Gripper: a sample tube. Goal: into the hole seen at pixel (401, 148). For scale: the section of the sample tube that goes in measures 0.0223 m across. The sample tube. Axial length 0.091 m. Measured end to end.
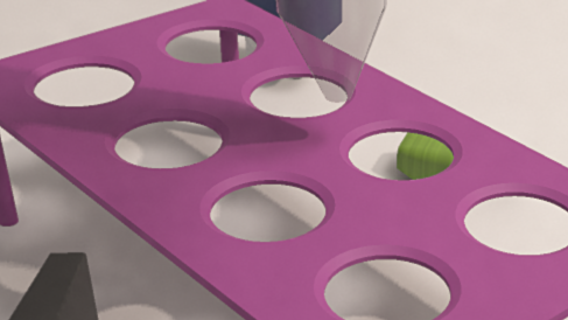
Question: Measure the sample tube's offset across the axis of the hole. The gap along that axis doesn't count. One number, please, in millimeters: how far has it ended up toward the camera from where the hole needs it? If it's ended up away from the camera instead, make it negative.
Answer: -3.2 mm
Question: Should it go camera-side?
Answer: Yes.
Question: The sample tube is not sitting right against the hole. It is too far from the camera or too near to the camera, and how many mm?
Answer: Too far from the camera, by 3.2 mm.
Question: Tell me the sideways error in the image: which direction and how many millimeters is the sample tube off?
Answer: Left, 13.6 mm
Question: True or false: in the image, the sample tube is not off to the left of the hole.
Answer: False
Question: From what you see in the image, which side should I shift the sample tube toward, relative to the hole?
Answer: The right
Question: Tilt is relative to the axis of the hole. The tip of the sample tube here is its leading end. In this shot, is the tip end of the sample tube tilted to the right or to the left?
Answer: It's tilted to the right.
